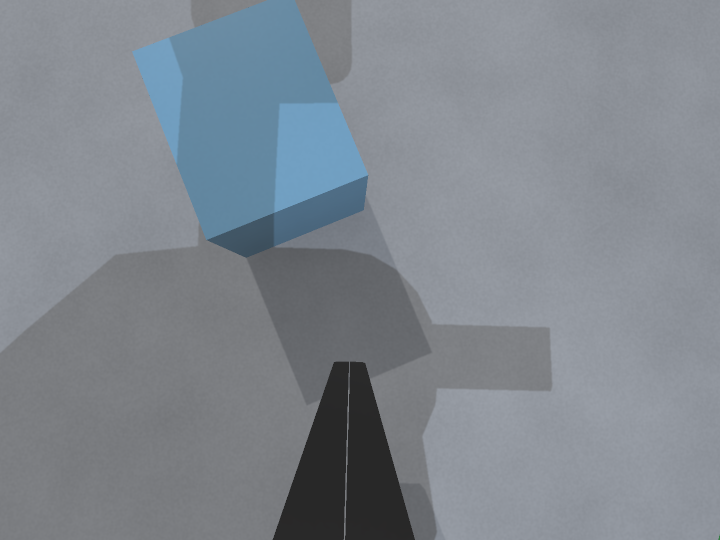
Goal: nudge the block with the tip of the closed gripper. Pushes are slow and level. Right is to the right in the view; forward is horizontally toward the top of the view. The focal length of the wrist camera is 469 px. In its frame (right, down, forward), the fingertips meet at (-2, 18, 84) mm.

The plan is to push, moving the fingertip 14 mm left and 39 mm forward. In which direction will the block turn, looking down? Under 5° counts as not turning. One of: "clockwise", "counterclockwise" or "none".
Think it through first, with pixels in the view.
The push goes from (349, 370) to (271, 157).
In the view, it goes mostly up.
The center of mass is at (265, 143). Projected to the push's height, it's at (255, 124).
The push's line passes through the center of mass.
Pushing up, through the center of mass, slides it with almost no turn.
Answer: none

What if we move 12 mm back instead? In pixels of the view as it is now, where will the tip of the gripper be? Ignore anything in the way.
(349, 440)

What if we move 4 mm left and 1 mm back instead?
(327, 378)
